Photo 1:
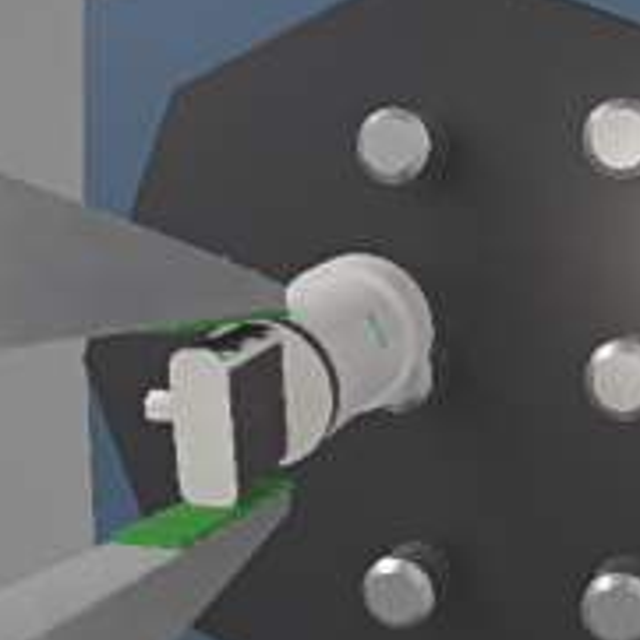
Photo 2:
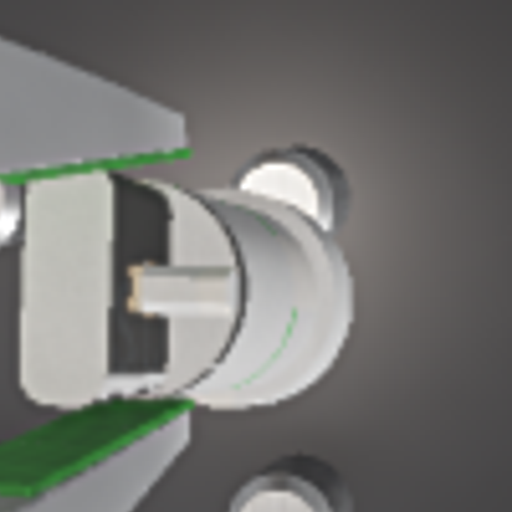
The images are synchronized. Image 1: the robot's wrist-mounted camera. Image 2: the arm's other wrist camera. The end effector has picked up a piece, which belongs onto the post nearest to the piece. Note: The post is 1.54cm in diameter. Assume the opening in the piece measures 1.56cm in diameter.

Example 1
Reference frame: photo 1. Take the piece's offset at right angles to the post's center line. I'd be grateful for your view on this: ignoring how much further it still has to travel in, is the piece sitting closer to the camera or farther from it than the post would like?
closer
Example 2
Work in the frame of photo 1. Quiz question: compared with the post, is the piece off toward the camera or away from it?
Toward it
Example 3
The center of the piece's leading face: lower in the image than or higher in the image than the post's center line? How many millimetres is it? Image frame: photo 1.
Higher, 10.9 mm
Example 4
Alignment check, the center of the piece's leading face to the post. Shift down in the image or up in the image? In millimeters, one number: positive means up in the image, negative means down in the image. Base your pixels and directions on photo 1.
-10.9
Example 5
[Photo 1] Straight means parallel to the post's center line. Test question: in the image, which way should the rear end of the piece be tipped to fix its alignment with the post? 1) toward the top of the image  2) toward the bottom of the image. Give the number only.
1
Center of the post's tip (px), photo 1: (392, 376)
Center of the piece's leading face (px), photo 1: (362, 326)
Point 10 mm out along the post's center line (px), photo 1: (375, 382)
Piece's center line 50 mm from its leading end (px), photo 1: (255, 396)
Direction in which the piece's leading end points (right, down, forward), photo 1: [0.31, -0.15, 0.94]
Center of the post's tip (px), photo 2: (277, 204)
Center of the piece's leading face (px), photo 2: (249, 299)
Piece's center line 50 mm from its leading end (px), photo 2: (126, 289)
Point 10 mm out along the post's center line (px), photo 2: (261, 208)
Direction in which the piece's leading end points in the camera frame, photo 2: [0.22, 0.15, 0.96]
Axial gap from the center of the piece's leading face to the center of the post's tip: 16.9 mm
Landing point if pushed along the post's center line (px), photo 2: (276, 286)
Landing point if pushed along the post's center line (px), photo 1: (391, 319)
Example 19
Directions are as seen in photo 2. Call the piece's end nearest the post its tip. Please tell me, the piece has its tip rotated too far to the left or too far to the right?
Too far to the right.
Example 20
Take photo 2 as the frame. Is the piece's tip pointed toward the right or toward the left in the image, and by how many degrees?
Toward the right, 2°
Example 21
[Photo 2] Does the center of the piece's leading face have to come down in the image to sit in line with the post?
No
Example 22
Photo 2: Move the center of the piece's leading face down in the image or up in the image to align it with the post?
Up
